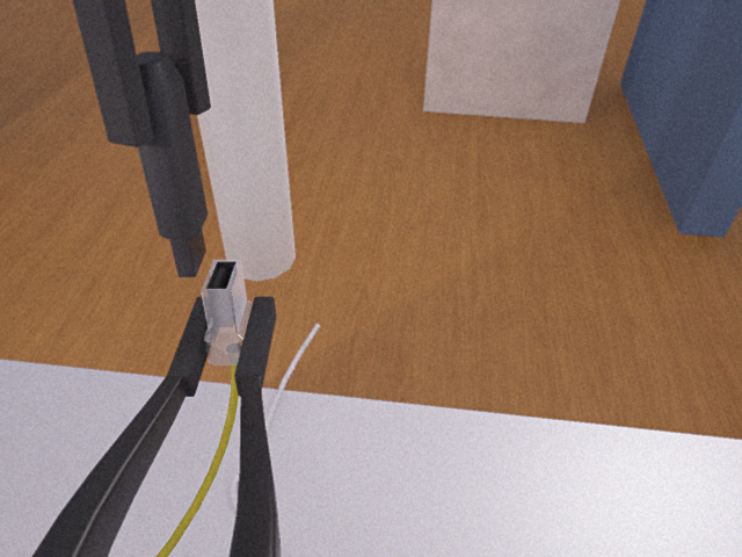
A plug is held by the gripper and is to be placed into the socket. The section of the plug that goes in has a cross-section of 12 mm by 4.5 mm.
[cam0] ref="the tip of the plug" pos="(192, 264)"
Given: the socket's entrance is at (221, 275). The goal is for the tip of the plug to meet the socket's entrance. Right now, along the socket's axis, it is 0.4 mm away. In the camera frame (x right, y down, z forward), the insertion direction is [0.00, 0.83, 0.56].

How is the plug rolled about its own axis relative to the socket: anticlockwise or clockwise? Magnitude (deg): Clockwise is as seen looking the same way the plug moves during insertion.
clockwise, 1°
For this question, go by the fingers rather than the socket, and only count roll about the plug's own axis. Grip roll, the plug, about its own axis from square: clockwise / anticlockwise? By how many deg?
anticlockwise, 21°
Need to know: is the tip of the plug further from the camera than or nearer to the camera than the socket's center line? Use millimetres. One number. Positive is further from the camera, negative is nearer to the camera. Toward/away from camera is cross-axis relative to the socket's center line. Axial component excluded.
6.9
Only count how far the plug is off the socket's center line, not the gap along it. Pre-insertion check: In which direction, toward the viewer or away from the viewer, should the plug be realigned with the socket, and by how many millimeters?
Toward the viewer, 6.9 mm
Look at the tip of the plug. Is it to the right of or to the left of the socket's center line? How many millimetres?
left, 6.6 mm
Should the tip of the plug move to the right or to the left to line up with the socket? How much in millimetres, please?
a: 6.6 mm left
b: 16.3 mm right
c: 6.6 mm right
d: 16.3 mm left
c
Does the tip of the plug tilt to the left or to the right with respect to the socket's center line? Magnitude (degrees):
right, 1°
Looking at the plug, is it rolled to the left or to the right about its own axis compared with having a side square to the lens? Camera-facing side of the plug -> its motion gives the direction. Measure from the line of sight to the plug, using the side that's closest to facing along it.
left
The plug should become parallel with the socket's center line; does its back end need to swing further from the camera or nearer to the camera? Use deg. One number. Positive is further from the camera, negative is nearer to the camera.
2
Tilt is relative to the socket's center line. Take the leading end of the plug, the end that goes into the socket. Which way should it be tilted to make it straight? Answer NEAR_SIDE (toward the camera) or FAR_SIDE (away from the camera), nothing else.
NEAR_SIDE
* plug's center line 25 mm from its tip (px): (174, 177)
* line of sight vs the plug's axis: 56°
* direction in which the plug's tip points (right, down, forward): [0.00, 0.80, 0.60]
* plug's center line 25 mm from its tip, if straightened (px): (175, 175)
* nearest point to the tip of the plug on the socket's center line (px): (221, 273)
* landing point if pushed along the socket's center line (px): (193, 265)
